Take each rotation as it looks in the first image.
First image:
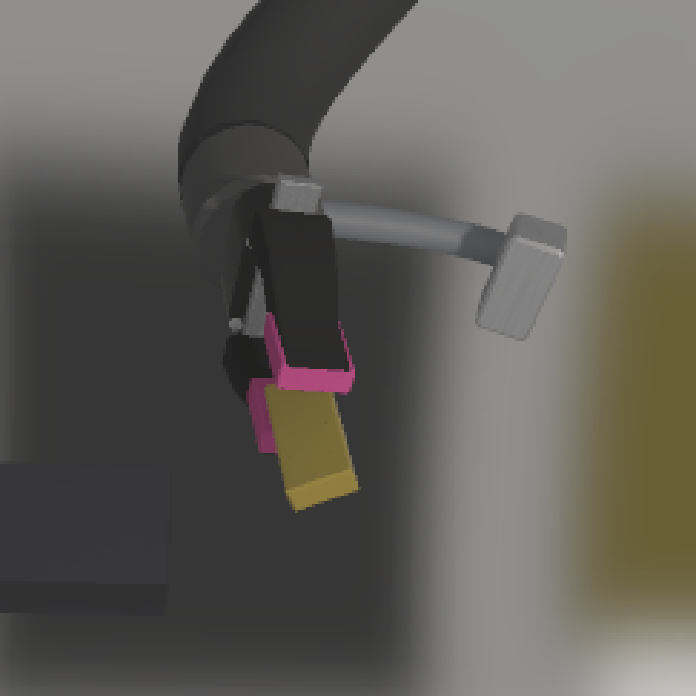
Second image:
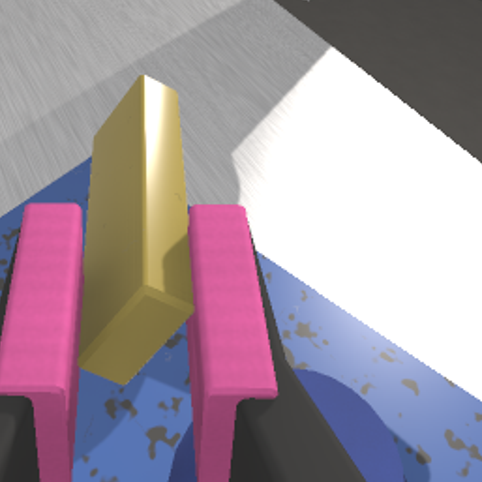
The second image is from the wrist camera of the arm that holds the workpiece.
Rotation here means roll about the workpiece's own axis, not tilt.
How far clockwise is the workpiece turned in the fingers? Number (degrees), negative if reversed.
-31
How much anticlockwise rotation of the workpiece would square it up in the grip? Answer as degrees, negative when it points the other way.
-31
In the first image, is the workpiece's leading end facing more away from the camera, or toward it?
Toward
